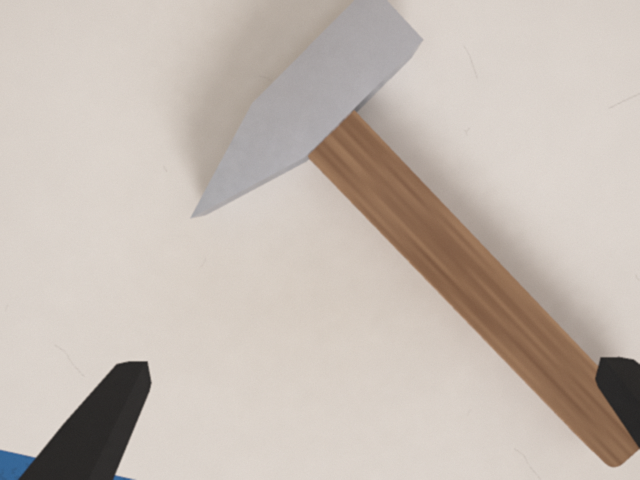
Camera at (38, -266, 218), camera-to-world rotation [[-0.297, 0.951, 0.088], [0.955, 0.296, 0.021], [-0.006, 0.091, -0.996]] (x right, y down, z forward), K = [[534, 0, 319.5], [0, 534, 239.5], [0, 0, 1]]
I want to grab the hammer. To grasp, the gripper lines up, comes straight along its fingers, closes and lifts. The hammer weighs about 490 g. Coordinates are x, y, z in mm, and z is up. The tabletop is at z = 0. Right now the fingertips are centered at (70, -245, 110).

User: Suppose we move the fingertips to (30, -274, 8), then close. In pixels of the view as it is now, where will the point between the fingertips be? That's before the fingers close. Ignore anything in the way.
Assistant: (308, 166)

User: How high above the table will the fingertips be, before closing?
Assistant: 8 mm

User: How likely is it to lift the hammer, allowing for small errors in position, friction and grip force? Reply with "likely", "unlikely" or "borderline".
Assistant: unlikely

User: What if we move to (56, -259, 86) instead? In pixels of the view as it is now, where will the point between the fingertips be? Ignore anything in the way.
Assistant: (325, 268)

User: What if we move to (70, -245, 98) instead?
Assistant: (368, 352)

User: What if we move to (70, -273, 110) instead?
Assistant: (241, 329)

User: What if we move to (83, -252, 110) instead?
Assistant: (321, 416)

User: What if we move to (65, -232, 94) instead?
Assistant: (426, 345)

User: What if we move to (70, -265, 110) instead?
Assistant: (278, 341)

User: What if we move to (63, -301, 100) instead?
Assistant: (140, 251)

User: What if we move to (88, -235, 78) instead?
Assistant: (376, 402)
